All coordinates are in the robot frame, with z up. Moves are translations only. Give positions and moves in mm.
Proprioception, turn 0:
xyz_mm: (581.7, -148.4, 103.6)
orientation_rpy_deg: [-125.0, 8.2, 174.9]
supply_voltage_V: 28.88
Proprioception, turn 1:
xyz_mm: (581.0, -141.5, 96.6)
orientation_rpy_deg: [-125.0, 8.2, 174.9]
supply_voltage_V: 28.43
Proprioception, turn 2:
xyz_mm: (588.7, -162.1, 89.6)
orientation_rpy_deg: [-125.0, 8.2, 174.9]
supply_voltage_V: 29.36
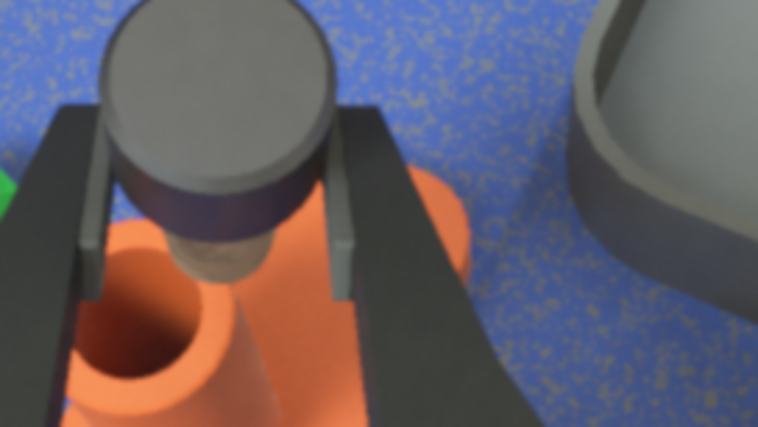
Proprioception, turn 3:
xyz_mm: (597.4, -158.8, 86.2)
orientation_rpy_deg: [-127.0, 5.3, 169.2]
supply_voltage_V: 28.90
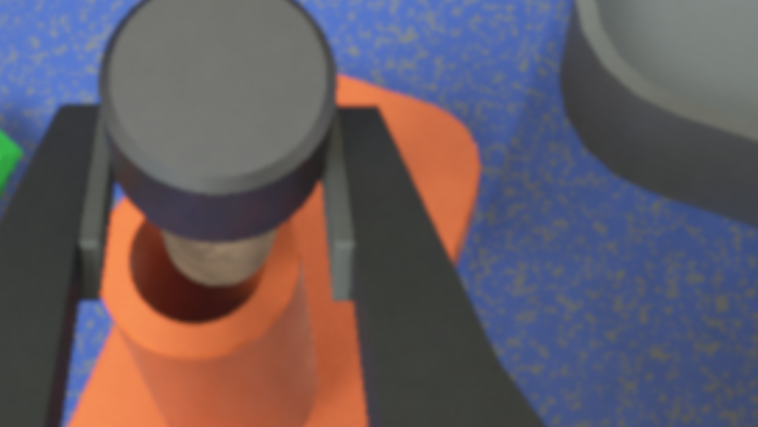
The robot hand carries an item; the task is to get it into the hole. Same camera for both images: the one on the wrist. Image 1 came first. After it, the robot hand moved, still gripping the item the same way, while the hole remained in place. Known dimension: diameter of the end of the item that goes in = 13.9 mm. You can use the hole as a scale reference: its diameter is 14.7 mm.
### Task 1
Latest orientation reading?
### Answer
[-127.0, 5.3, 169.2]
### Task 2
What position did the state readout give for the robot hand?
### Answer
(597.4, -158.8, 86.2)
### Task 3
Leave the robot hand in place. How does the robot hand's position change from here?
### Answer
(0.0, 0.0, 0.0)
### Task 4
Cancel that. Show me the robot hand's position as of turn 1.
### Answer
(581.0, -141.5, 96.6)
